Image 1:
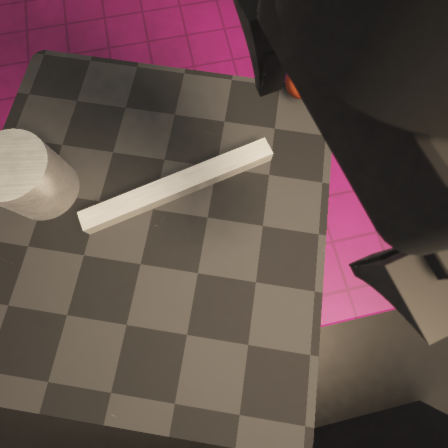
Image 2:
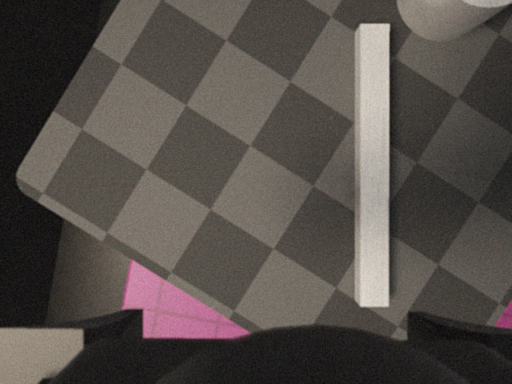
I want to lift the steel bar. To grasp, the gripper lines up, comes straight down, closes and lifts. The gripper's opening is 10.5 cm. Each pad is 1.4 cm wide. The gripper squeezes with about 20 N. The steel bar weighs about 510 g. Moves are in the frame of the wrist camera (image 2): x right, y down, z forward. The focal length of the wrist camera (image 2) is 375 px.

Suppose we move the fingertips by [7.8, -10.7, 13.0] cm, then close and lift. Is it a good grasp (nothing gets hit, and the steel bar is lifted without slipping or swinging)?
Yes

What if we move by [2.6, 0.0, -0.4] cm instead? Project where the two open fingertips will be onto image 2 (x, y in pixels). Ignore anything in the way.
[207, 328] and [476, 331]

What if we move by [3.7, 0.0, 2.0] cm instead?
[239, 309] and [470, 311]

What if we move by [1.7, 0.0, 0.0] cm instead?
[186, 325] and [449, 327]

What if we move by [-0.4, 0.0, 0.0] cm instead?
[134, 325] and [397, 327]

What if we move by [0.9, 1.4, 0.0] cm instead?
[167, 361] and [430, 363]
